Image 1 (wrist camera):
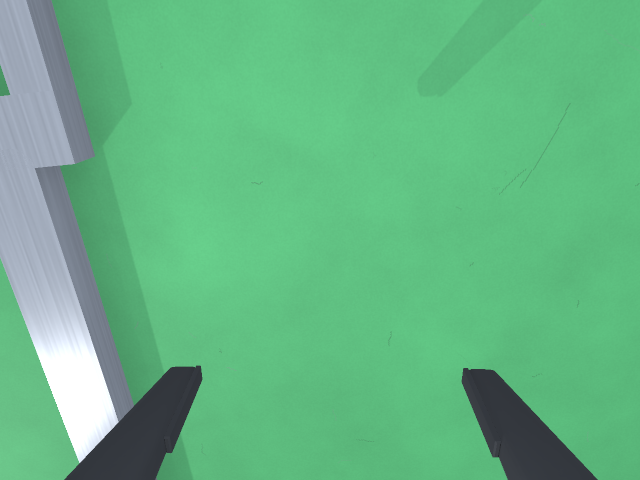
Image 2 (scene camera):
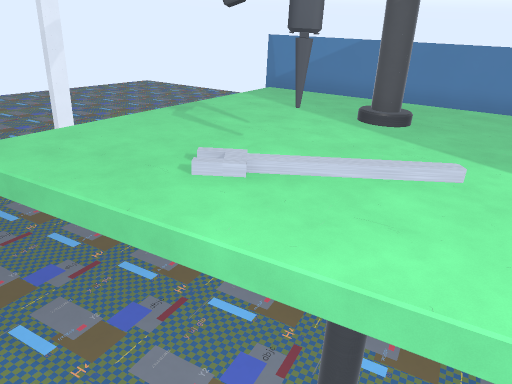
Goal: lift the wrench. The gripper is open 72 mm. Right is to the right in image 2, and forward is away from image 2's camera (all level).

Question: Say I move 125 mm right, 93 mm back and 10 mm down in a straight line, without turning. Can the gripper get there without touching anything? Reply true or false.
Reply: true
